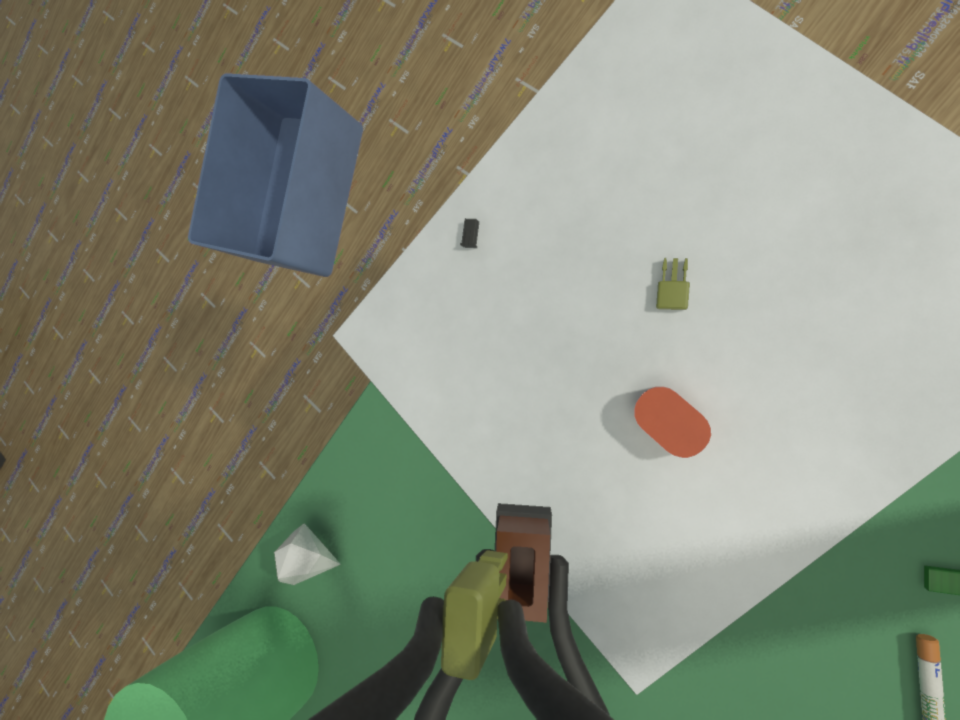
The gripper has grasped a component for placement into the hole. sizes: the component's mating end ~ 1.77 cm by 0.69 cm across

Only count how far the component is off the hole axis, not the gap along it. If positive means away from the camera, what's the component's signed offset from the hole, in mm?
-1.2 mm

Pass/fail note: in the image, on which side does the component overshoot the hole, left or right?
Left

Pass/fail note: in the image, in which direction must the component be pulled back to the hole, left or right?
Right

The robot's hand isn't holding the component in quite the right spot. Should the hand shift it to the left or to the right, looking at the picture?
It should shift it to the right.

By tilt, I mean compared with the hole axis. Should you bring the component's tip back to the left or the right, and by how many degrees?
The left, 10°
